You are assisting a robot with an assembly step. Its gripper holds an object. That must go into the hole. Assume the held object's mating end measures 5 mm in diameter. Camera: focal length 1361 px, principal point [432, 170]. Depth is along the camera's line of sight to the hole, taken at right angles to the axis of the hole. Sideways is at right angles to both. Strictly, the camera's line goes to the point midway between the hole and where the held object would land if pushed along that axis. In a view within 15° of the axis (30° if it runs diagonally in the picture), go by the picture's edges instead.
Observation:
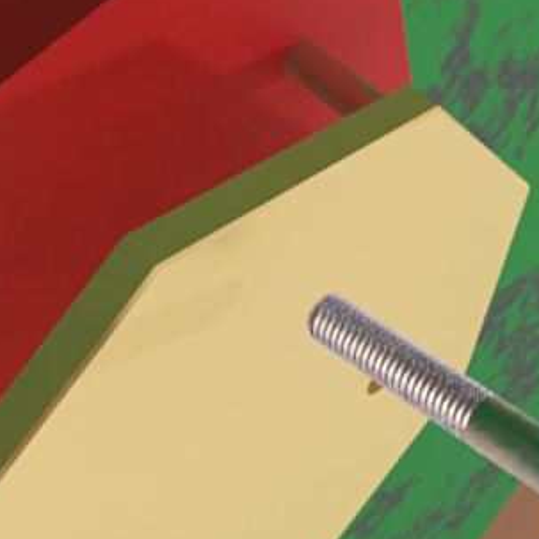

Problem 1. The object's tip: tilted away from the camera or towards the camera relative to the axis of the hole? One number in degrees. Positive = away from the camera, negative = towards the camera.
+12
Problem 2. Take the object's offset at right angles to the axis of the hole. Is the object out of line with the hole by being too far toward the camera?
Yes
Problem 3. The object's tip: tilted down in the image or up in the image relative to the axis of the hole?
down
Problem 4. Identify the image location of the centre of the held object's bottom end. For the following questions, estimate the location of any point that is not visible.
[323, 315]
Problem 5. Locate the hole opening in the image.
[383, 376]
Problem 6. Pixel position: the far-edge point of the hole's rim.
[389, 381]
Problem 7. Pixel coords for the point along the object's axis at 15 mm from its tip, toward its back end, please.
[441, 392]
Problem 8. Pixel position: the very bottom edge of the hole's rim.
[368, 394]
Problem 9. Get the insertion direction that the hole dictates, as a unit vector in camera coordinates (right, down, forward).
[-0.73, -0.56, 0.39]
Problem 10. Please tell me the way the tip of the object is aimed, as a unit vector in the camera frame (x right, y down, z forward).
[-0.73, -0.40, 0.55]
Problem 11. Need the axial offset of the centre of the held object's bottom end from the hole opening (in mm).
6.9
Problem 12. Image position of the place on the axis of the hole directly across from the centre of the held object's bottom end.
[423, 410]
